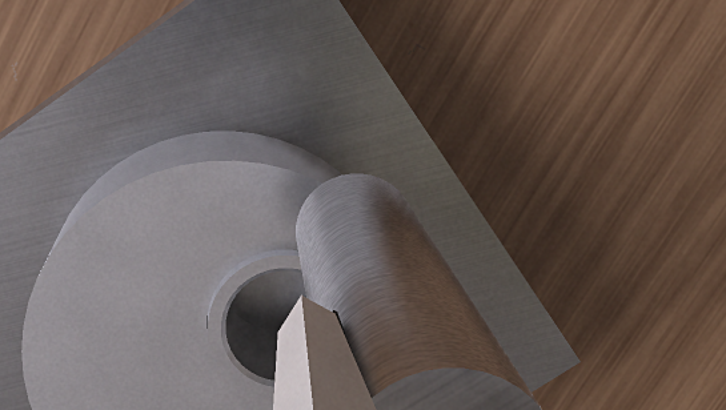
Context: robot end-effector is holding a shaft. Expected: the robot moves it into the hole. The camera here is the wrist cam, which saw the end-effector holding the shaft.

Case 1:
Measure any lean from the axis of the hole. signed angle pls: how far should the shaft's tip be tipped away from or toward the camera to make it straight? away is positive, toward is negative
-2°
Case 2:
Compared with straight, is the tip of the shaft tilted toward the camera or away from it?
The tip is tilted 2° away from the camera.
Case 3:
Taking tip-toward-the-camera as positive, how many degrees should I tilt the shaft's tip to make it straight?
2 degrees
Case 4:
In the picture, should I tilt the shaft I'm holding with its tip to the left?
Yes
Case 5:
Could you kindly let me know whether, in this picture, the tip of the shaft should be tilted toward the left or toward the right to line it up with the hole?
The tip should be tilted toward the left.
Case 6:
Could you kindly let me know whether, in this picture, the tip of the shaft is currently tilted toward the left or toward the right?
The tip is tilted toward the right.
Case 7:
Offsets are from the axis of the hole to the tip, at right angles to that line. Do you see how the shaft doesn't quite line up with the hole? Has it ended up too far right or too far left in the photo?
It's ended up too far right.
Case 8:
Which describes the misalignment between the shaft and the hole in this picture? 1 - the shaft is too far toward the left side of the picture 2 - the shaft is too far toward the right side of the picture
2
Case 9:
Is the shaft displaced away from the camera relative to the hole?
No
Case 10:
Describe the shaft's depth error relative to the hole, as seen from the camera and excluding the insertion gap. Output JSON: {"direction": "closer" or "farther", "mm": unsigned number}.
{"direction": "closer", "mm": 22}
